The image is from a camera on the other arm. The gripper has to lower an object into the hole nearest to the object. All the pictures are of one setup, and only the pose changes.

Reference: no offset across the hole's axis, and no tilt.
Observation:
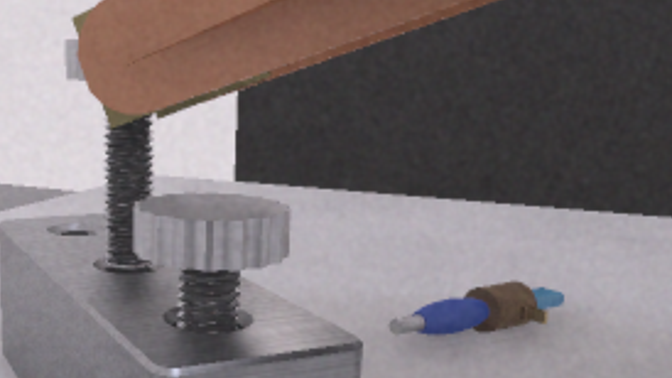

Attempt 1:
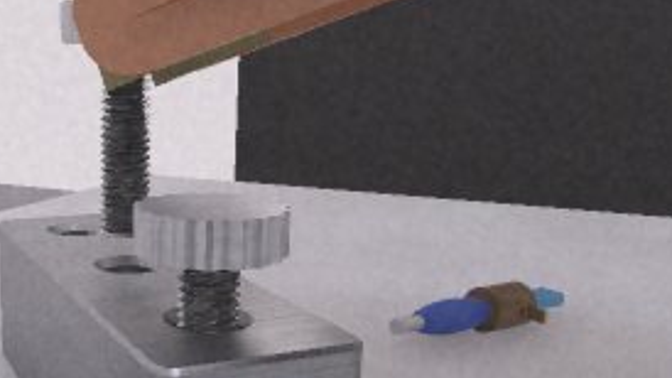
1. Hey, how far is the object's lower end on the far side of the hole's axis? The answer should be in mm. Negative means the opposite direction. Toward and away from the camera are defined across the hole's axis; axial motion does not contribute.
-1.7

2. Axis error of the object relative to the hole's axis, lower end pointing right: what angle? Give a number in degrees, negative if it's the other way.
0.0

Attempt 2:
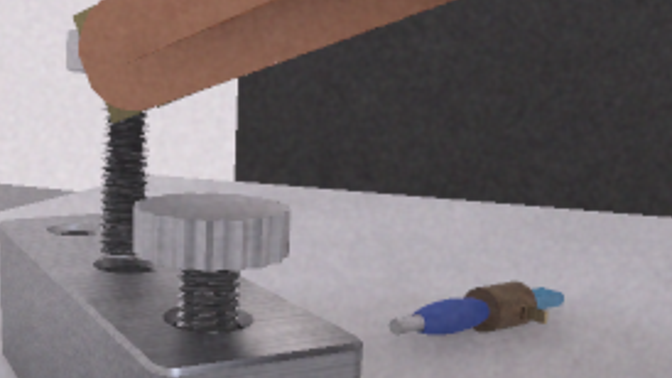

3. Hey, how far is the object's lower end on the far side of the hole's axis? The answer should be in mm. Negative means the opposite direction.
1.2

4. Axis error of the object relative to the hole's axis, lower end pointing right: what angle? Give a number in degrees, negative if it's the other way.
-1.7

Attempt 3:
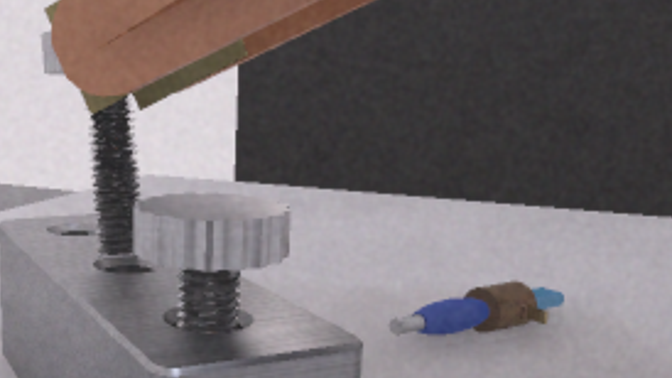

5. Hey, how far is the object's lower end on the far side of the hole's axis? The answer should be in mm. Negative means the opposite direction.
-0.5

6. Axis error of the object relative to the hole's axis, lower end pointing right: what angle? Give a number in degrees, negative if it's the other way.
4.4

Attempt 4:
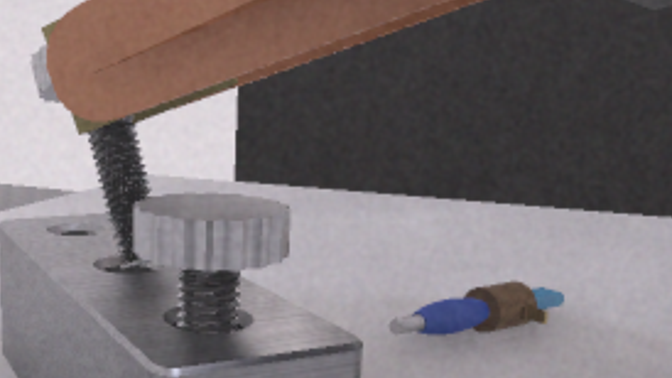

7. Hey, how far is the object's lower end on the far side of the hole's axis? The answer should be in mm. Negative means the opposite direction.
-5.9

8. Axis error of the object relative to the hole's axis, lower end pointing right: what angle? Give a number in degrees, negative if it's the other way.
14.3

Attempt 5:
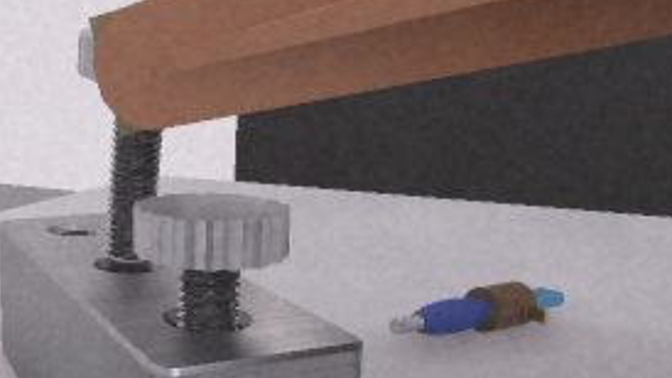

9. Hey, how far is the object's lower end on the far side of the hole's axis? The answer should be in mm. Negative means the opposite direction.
2.3

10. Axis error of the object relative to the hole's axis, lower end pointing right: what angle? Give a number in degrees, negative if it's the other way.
-4.1

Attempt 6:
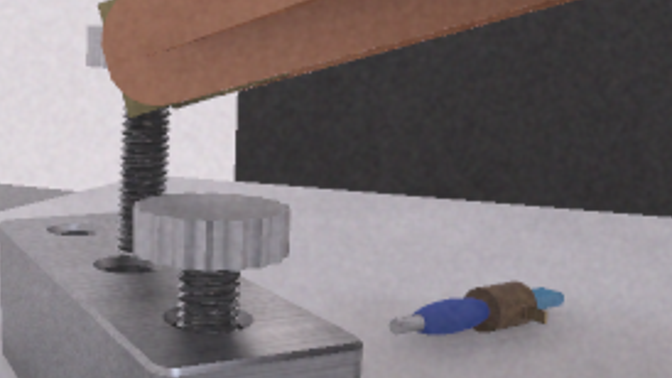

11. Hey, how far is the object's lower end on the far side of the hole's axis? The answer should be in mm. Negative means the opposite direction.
1.7

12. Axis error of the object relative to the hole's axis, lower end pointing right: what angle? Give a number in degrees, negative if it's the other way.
-2.5

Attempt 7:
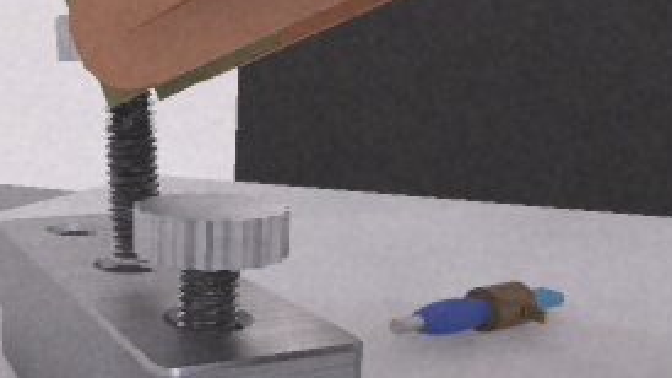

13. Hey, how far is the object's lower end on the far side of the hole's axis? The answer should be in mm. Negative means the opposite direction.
-11.8

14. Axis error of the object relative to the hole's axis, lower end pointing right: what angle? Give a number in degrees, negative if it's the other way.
3.4
